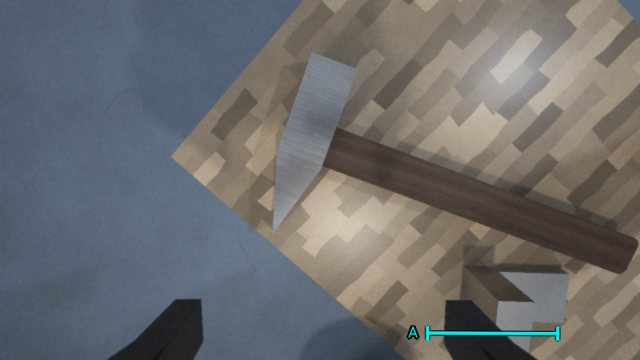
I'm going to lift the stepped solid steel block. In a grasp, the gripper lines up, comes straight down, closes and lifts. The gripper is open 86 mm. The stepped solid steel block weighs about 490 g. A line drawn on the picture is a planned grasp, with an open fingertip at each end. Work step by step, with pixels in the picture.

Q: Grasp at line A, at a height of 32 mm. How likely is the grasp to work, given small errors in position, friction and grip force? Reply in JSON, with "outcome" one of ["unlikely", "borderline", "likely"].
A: Open fingertips: [427, 333] and [557, 333]
Way in: clear.
The fingers overlap it by 24 mm from their tips.
Width at the pads: 21 mm
Once gripped, the pads press on it head-on.
Weight: about 490 g
Center of mass: [503, 303], 18 mm horizontally from the middle of where it's gripped
The pads can hold that.
Answer: {"outcome": "likely"}
